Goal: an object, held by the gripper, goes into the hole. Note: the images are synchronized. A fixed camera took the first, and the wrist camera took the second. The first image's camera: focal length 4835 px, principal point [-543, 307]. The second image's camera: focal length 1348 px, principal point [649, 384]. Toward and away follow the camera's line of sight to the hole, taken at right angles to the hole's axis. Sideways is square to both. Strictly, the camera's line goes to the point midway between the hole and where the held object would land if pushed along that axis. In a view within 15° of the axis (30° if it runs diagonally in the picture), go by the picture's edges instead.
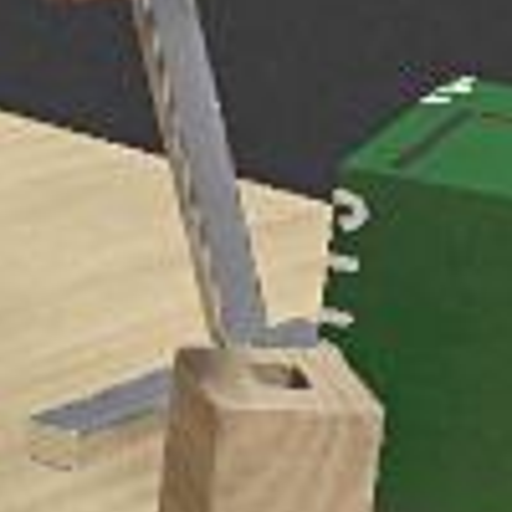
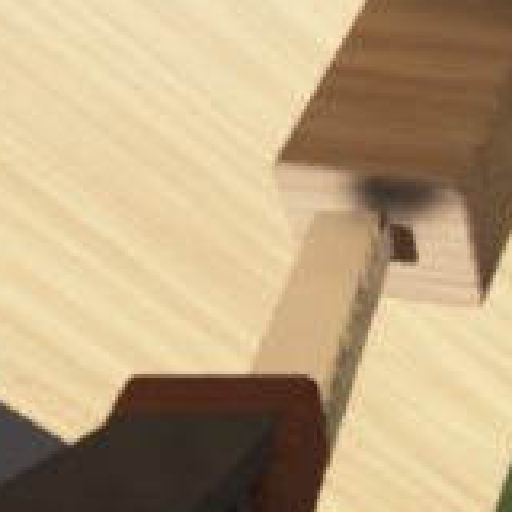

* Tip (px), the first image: [241, 341]
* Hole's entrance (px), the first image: [278, 375]
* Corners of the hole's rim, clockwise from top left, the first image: [243, 363], [296, 364], [315, 388], [261, 387]
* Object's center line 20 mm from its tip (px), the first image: [199, 157]
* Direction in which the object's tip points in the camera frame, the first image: [0.24, 0.96, 0.11]
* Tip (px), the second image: [353, 234]
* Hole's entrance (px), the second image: [380, 241]
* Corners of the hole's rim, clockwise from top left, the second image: [338, 216], [411, 225], [420, 265], [349, 255]
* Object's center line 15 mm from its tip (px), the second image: [324, 315]
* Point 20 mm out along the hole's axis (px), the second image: [310, 391]
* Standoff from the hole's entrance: 4 mm
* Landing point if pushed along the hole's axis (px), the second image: [366, 207]
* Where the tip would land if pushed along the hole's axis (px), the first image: [237, 376]
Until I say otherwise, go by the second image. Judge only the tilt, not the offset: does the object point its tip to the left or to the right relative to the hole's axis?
Left
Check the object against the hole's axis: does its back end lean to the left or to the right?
Right
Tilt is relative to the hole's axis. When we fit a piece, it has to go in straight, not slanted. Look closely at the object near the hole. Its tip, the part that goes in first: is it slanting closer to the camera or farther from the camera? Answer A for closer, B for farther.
B
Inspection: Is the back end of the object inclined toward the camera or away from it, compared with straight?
The back end is inclined 20° toward the camera.
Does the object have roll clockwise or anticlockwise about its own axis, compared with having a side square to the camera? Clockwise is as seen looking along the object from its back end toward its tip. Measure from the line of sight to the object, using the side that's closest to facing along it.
Anticlockwise
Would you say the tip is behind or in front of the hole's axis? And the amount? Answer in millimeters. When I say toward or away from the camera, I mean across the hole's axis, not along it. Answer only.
4 mm in front
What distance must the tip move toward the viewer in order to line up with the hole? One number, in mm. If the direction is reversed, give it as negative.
-4
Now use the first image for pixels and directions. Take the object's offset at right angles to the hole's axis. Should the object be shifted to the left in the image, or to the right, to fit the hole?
It should be shifted to the right.
